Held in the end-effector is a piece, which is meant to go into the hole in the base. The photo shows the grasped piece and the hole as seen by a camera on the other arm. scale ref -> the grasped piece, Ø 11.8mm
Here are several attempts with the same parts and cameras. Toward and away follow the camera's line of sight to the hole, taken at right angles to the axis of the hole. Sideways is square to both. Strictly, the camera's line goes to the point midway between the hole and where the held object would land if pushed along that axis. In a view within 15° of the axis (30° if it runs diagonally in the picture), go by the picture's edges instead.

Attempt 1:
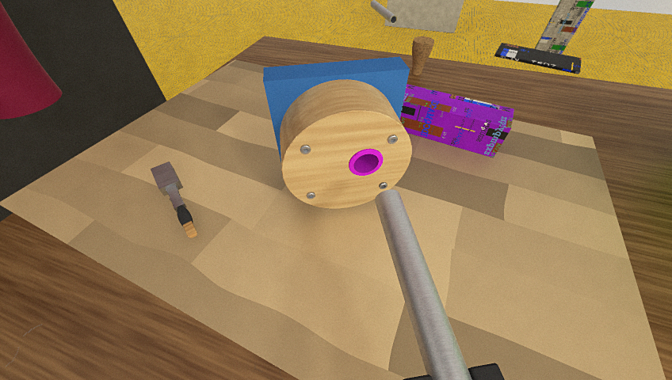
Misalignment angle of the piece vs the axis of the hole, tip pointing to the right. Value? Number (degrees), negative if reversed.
2.1
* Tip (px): (387, 198)

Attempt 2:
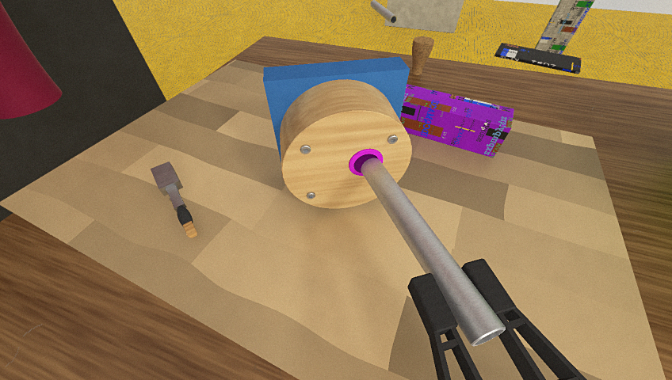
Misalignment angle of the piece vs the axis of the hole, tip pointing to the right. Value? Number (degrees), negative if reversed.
-9.6
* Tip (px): (370, 167)

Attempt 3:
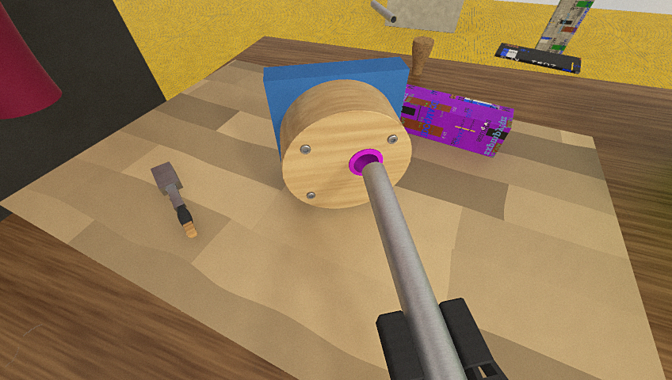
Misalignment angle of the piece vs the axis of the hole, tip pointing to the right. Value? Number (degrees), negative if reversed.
1.6
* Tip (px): (373, 170)

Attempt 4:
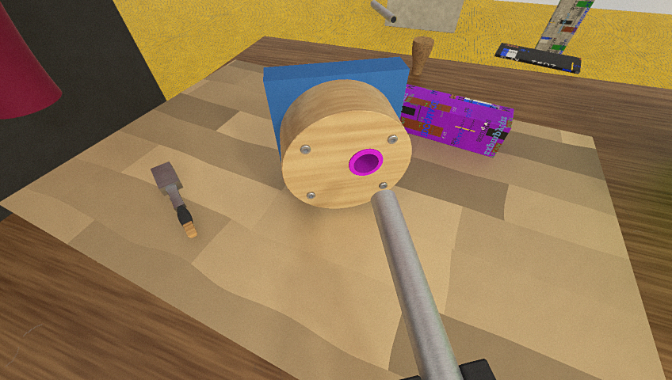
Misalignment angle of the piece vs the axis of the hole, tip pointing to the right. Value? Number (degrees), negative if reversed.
2.4
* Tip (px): (383, 198)

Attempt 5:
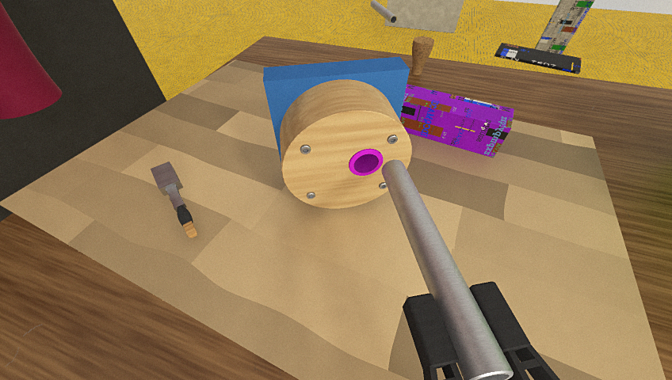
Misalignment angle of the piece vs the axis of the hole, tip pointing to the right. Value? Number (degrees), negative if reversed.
0.5
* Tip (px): (392, 169)

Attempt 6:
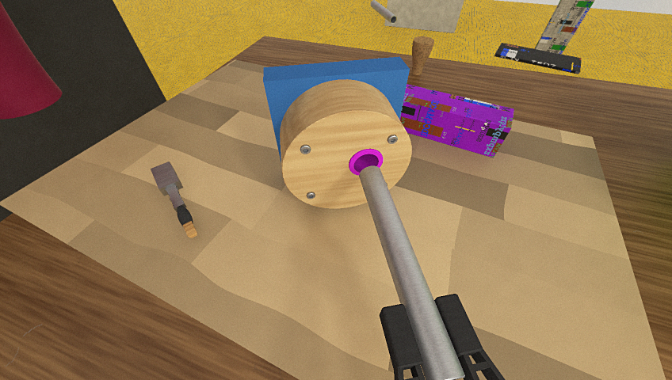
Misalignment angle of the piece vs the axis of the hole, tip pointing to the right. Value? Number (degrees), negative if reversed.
0.0
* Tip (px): (370, 174)

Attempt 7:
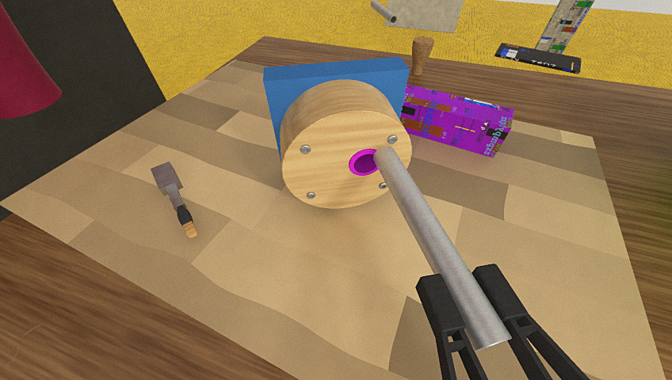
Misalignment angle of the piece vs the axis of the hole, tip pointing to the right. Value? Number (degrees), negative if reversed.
-4.6
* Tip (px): (383, 154)
